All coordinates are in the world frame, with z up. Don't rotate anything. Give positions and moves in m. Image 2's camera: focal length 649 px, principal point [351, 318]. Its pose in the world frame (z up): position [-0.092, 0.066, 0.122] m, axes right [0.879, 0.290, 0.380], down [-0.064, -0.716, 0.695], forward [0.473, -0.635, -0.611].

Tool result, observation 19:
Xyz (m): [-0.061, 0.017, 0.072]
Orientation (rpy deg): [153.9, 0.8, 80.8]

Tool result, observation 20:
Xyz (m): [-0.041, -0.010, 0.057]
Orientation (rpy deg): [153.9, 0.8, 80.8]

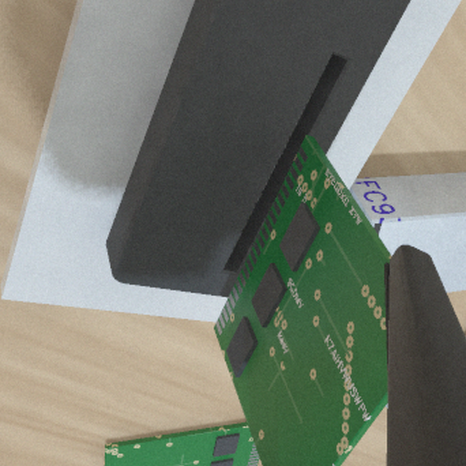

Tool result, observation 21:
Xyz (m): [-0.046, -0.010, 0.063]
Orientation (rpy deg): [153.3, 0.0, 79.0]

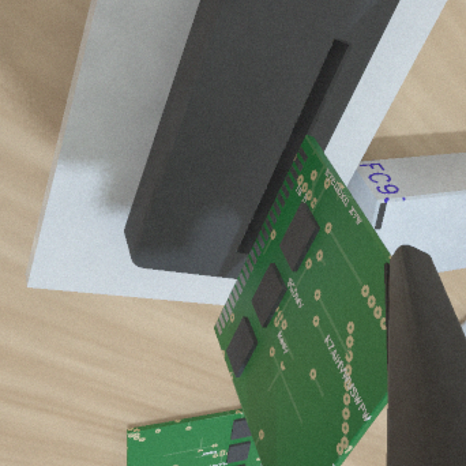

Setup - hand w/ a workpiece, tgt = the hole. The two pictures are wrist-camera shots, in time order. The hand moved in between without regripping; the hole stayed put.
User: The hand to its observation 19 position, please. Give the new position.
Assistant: [-0.061, 0.017, 0.072]
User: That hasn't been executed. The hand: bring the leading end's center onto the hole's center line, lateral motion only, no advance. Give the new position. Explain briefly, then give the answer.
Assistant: Now at [-0.046, -0.010, 0.063]
Move by [0.007, 0.012, 0.000]
x: -0.046 + 0.007 = -0.039
y: -0.010 + 0.012 = 0.002
z: 0.063 + 0.000 = 0.063
=> [-0.039, 0.002, 0.063]
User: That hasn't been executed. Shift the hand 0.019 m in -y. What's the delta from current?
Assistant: [0.000, -0.019, 0.000]
